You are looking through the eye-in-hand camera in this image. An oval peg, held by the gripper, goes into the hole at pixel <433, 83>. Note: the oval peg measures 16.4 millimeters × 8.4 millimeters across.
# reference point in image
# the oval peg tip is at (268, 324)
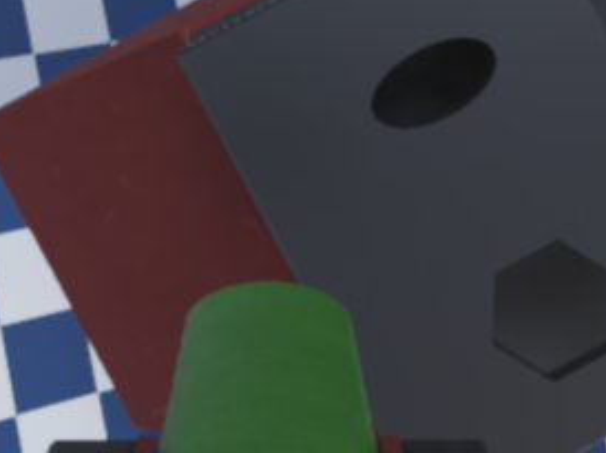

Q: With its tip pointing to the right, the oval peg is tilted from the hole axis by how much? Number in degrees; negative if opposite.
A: 0
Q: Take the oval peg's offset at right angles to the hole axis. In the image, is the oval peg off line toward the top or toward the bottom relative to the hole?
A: Toward the bottom
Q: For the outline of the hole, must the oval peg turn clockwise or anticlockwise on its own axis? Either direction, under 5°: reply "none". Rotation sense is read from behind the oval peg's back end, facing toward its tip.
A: anticlockwise
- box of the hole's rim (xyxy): [371, 37, 496, 128]
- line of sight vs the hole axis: 9°
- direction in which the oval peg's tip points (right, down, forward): [0.00, 0.00, 1.00]
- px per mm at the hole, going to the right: 8.0
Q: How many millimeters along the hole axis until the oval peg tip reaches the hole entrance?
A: Unclear from nearly end-on: about 36 to 56 mm. A look from the side would settle it.
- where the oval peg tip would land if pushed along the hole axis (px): (268, 238)
